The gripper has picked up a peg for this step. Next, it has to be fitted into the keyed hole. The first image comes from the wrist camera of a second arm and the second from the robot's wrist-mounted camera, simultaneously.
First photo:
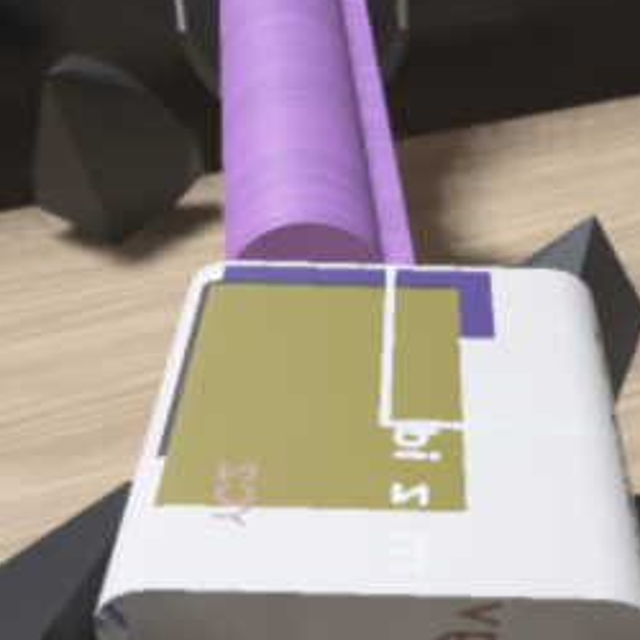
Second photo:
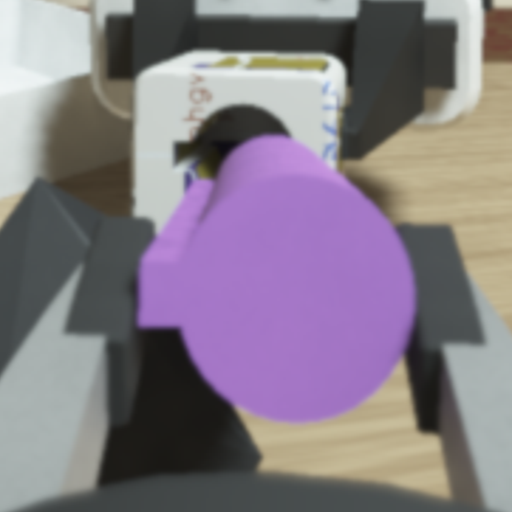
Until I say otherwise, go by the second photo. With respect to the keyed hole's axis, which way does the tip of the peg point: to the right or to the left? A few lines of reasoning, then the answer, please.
Tip at (273,198)
50 mm back along its center line: (280,227)
If it were straight, that would be at (240,262)
The difference has a component of 40.1 px to the right
At about 6.08 px/mm, that's 40.1 / 6.08 = 6.6 mm
Its tail end leans asin(6.6 / 50) = 8° that way, so its tip points to the left
Answer: Left
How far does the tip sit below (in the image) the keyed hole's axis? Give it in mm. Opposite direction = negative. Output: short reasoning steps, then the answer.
Tip at (273,198), keyed hole at (242,158)
Gap along the axis ≈ 30.0 mm
Pushed straight in, it lands at (287,171)
Its miss has a component of 12.0 px toward the bottom of the picture
Scale that way ≈ 4.23 px/mm
Offset = 12.0 / 4.23 = 2.8 mm
Answer: 2.8
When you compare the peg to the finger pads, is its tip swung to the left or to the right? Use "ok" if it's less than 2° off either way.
ok
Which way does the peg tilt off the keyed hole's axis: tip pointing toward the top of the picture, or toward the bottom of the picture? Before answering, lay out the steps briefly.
Tip at (273,198)
50 mm back along its center line: (280,227)
If it were straight, that would be at (240,262)
The difference has a component of 35.2 px toward the top of the picture
At about 6.24 px/mm, that's 35.2 / 6.24 = 5.6 mm
Its tail end leans asin(5.6 / 50) = 6° that way, so its tip points toward the bottom of the picture
Answer: Down
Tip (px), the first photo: (308,293)
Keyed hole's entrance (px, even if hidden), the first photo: (370,401)
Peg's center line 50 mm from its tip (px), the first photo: (292,118)
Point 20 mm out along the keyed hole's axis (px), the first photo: (375,316)
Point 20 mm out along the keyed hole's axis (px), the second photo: (230,174)
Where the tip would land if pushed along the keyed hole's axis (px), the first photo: (291,414)
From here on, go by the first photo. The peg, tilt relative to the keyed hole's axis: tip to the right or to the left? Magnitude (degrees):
Right, 8°
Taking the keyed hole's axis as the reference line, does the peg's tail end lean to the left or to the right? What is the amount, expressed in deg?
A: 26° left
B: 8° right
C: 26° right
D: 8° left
D
